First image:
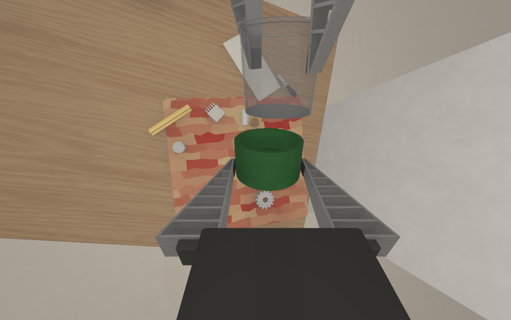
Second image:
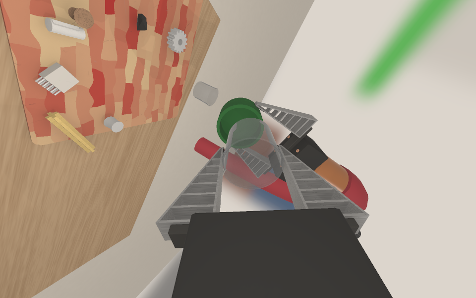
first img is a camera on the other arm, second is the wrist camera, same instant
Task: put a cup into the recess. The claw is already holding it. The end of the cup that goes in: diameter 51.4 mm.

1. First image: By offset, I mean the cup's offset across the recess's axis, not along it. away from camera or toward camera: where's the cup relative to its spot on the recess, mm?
toward camera, 9.8 mm
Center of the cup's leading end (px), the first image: (277, 110)
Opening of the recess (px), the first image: (268, 138)
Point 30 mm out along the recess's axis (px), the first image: (269, 104)
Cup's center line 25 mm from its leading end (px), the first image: (279, 75)
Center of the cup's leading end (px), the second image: (250, 138)
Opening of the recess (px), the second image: (240, 128)
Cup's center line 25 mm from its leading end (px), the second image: (250, 149)
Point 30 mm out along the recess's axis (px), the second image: (239, 138)
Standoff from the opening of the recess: 26.9 mm
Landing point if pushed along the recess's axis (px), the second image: (249, 129)
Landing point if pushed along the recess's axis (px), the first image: (276, 142)
